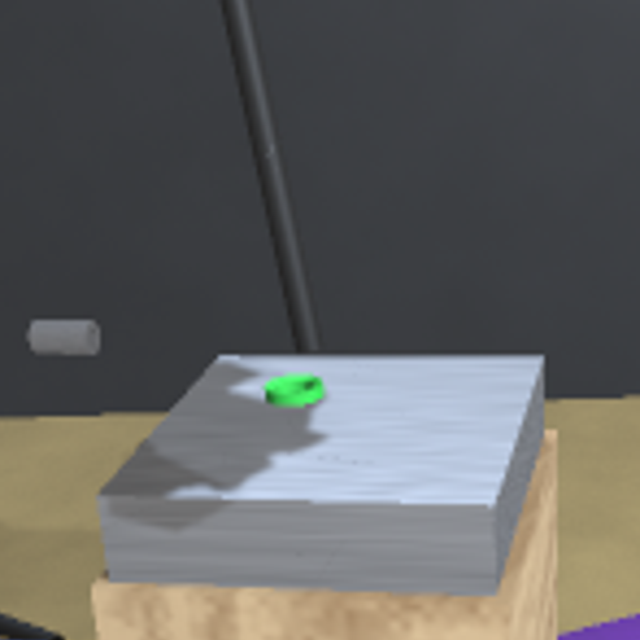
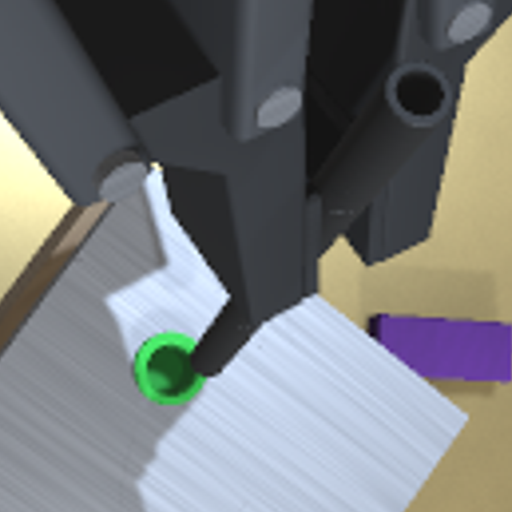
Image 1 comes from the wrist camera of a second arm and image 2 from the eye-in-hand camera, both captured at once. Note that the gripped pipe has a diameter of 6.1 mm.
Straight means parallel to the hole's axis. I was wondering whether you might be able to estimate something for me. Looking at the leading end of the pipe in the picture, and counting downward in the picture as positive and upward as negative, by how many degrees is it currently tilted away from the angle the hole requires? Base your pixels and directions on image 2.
+10°
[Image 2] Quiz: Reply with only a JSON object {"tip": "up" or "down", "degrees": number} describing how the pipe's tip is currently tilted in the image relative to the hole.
{"tip": "down", "degrees": 10}
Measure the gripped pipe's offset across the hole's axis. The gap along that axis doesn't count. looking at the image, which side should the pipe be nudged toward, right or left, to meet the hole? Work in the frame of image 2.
left
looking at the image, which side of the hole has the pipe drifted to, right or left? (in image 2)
right
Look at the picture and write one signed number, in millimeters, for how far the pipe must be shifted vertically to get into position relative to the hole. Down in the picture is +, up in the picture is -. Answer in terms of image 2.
+1.4 mm
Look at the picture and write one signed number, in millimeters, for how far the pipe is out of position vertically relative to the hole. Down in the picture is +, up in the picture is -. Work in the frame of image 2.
-1.4 mm
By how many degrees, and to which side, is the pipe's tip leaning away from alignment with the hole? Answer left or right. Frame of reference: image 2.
4 degrees, right
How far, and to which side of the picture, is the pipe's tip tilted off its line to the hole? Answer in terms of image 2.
4° to the right
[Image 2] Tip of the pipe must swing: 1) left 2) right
1
